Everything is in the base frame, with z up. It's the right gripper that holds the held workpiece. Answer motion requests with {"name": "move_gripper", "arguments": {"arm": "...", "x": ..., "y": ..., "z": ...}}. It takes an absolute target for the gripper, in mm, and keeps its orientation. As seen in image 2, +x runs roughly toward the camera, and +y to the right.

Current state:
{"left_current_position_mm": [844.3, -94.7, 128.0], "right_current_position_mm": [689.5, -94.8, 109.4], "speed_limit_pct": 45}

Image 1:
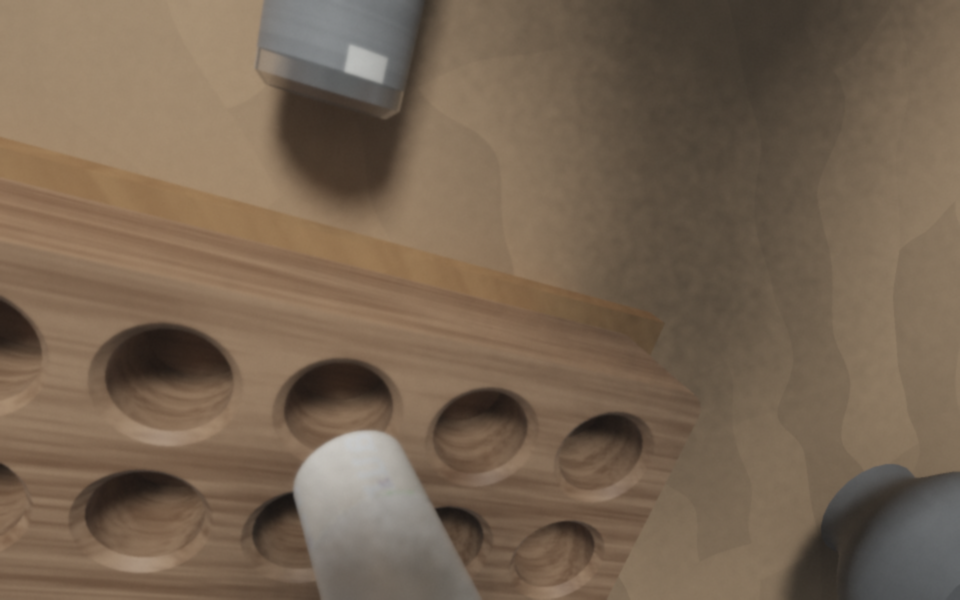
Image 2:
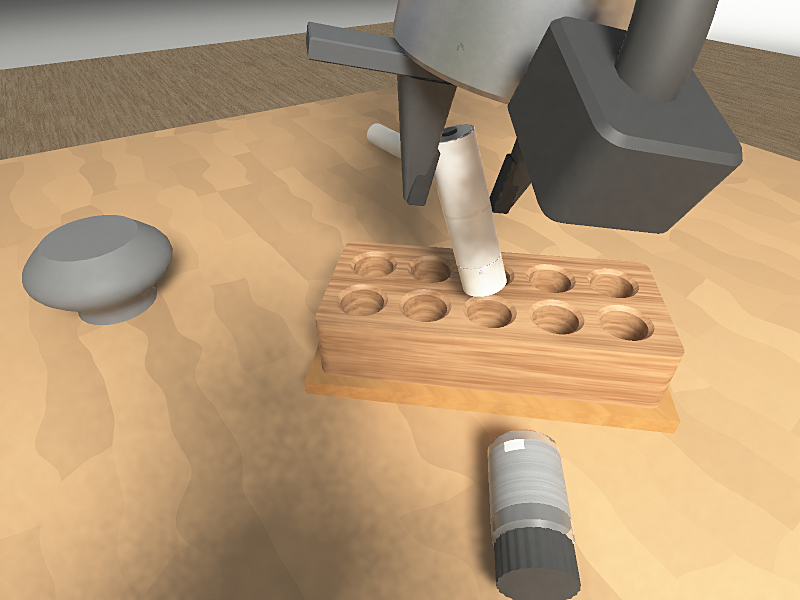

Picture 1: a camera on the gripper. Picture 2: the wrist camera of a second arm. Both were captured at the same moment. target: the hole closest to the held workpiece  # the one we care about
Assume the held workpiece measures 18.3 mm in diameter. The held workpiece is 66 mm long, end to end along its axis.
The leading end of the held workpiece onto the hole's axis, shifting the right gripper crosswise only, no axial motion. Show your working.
Now at [689.5, -94.8, 109.4]
Move by [4.4, 3.1, 0.0]
x: 689.5 + 4.4 = 693.9
y: -94.8 + 3.1 = -91.7
z: 109.4 + 0.0 = 109.4
Answer: {"name": "move_gripper", "arguments": {"arm": "right", "x": 693.9, "y": -91.7, "z": 109.4}}
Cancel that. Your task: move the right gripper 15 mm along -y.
{"name": "move_gripper", "arguments": {"arm": "right", "x": 689.5, "y": -109.8, "z": 109.4}}
